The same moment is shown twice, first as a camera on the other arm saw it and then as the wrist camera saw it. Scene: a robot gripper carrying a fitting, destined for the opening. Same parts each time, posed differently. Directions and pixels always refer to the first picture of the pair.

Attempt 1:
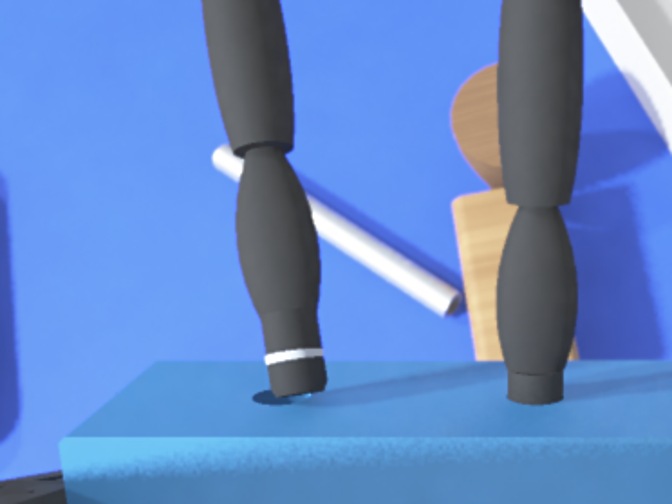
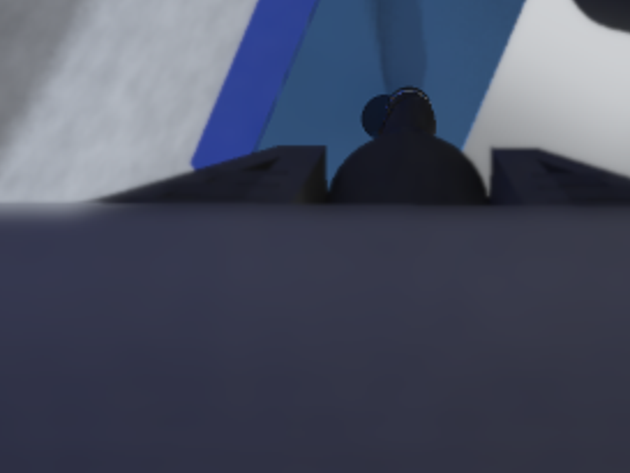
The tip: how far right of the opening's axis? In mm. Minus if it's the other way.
2
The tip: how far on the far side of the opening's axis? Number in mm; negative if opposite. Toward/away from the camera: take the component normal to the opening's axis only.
-3
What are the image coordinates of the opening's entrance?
[281, 396]

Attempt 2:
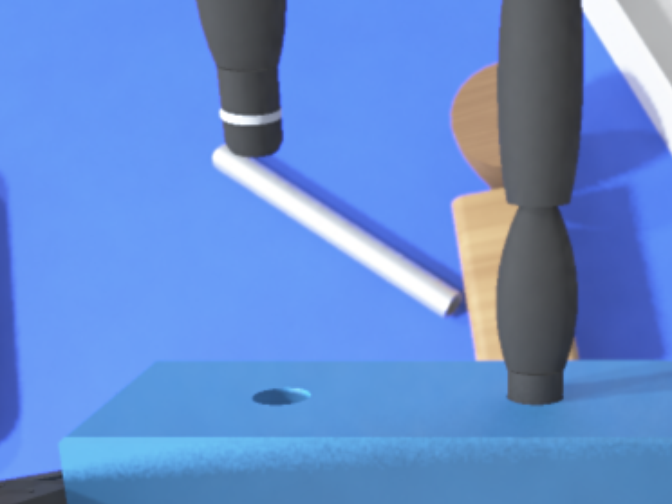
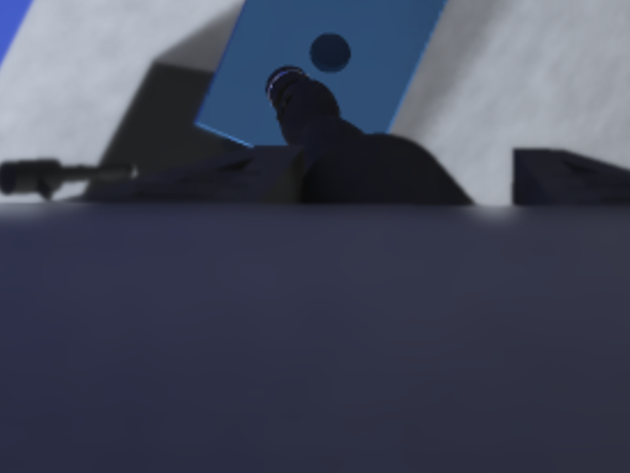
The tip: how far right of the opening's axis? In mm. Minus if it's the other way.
-1
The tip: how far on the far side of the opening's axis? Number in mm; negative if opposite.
4
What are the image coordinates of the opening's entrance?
[281, 396]
